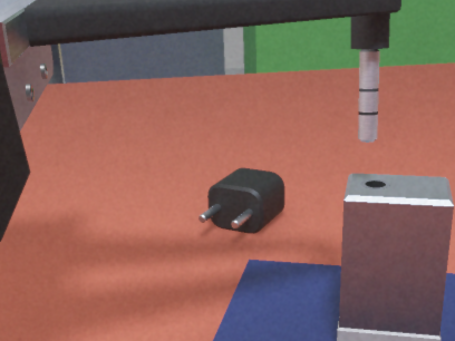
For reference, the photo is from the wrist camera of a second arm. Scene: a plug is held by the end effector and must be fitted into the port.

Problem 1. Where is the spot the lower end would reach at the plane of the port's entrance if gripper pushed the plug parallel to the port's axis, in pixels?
(365, 183)
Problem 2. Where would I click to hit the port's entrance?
(375, 184)
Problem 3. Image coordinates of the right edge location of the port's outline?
(385, 184)
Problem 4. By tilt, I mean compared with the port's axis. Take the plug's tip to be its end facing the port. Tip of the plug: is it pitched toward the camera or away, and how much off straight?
Toward, 6°
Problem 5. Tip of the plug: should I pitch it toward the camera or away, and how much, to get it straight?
Away, 6°
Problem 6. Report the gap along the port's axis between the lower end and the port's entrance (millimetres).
15.0 mm
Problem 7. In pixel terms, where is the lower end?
(367, 141)
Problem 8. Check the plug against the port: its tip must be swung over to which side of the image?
Left
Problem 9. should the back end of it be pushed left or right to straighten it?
right
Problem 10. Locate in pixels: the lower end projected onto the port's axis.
(377, 141)
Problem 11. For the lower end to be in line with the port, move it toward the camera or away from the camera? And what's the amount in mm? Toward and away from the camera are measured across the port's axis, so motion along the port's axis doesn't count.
toward, 0.4 mm
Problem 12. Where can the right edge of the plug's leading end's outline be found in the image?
(374, 141)
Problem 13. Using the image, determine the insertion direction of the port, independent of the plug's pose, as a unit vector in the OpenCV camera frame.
[0.02, 0.91, 0.41]
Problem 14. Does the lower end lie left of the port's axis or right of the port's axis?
left
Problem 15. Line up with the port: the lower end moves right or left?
right
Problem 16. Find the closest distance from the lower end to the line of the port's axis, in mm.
3.4 mm
